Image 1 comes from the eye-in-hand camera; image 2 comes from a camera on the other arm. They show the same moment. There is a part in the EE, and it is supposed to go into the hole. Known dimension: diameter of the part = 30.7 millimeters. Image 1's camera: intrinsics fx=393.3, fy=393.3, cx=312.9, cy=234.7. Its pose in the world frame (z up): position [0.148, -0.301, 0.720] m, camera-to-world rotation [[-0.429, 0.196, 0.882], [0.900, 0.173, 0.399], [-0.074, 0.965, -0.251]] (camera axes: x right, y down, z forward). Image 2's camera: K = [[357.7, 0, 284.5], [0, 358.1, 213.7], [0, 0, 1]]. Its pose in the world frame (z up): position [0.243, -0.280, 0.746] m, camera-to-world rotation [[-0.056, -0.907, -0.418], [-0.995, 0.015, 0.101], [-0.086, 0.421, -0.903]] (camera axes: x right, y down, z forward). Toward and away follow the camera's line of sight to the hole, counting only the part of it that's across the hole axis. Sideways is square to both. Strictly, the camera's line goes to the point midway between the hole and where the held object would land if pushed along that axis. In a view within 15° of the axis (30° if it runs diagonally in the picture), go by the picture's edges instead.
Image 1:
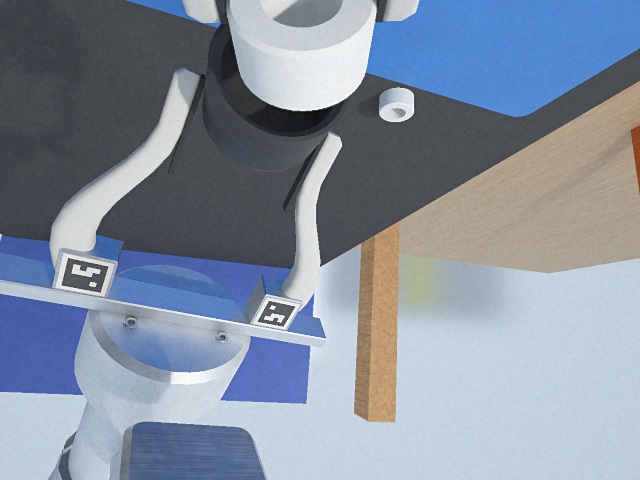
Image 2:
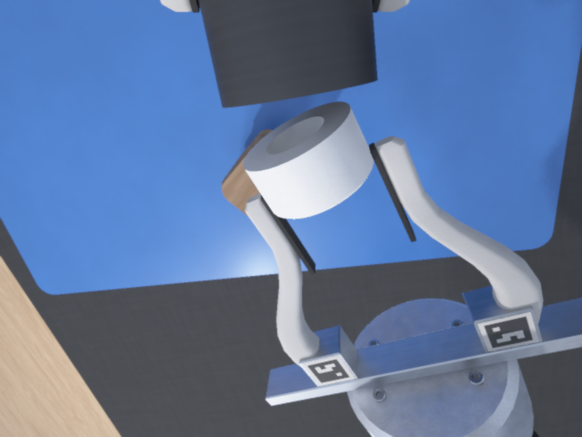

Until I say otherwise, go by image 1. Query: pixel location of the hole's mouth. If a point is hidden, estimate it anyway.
(283, 71)

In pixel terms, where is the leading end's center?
(302, 59)

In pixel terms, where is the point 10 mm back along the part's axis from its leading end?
(302, 22)

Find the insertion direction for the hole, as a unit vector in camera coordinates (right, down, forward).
[-0.32, 0.16, 0.94]

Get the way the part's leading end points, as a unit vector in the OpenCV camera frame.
[-0.01, 0.38, 0.93]

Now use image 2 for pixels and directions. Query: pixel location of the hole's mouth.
(298, 93)

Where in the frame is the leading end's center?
(294, 134)

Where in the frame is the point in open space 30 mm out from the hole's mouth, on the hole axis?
(315, 206)

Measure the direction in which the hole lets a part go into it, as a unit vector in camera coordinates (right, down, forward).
[-0.17, -0.92, -0.35]

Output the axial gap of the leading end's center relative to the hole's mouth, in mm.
9.7

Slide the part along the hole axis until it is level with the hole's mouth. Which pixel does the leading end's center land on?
(288, 95)

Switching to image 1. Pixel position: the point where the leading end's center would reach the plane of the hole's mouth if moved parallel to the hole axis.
(292, 80)

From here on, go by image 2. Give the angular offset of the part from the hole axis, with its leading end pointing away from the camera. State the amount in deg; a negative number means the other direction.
-10

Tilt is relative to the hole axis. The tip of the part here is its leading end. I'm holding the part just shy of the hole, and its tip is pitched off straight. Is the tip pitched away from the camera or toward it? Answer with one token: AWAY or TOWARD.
TOWARD

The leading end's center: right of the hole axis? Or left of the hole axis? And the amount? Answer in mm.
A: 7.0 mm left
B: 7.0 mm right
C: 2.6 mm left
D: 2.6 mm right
C

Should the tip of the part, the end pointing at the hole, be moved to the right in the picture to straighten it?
Yes

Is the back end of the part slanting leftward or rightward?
It slants rightward.

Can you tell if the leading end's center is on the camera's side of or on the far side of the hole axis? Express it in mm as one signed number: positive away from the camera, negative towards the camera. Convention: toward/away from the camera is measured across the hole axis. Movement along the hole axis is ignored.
-1.6

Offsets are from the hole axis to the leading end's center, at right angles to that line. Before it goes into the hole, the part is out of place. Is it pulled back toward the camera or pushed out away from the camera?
Pulled back
